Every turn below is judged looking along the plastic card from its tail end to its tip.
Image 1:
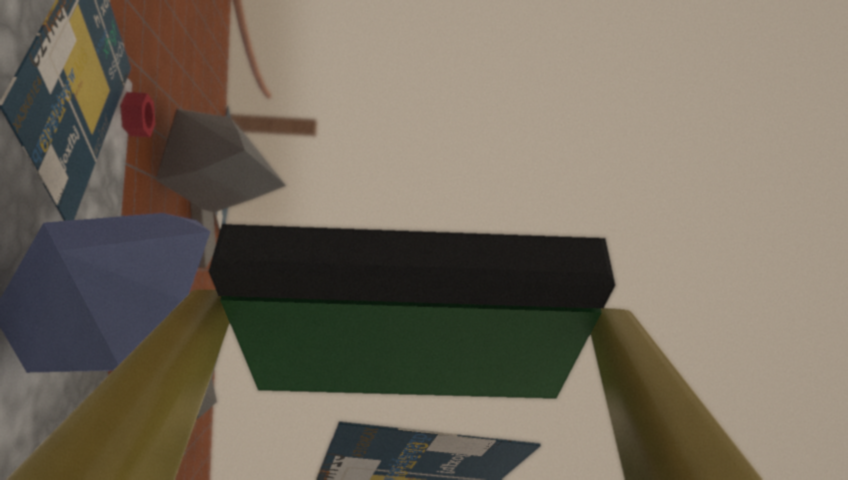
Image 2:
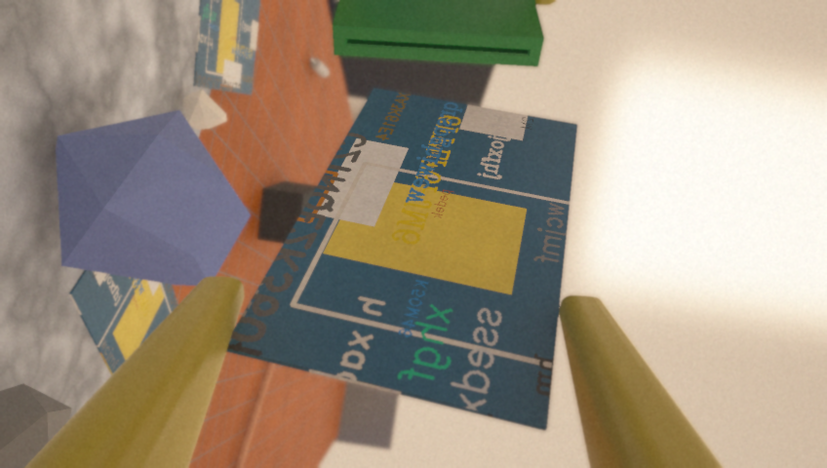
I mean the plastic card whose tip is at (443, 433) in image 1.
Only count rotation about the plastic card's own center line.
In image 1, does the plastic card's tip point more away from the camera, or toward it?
Toward
